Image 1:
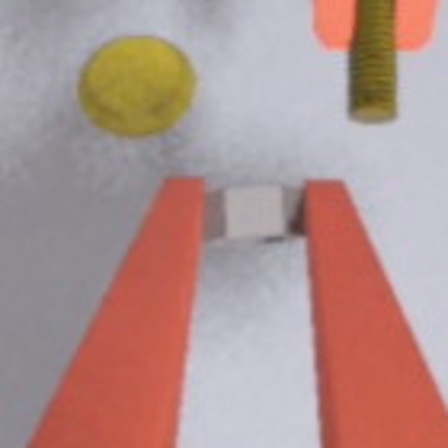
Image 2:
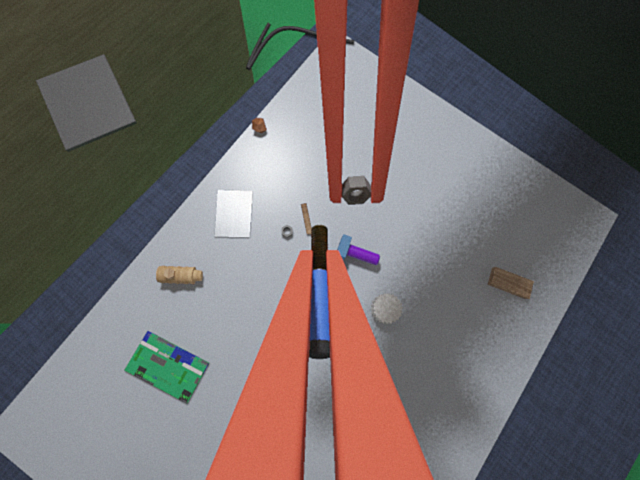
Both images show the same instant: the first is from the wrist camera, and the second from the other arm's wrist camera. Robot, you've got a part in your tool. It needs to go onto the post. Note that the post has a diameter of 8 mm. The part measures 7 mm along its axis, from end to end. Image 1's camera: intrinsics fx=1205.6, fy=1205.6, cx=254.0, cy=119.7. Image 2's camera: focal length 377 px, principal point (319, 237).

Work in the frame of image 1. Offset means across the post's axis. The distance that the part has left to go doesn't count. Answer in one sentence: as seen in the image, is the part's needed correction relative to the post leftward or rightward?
Its needed correction is rightward.

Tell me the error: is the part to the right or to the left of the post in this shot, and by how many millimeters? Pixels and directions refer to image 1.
To the left, 17.1 millimeters

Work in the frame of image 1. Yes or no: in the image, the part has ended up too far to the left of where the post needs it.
Yes

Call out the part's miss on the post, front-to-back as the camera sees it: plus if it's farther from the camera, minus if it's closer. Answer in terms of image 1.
-8.4 mm

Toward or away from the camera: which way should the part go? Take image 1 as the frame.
Away from the camera

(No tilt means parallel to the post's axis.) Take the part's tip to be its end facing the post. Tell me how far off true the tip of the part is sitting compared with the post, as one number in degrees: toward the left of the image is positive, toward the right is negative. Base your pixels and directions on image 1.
5°

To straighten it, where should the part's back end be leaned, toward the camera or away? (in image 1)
It should be leaned toward the camera.

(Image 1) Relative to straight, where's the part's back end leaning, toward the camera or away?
It's leaning away from the camera.
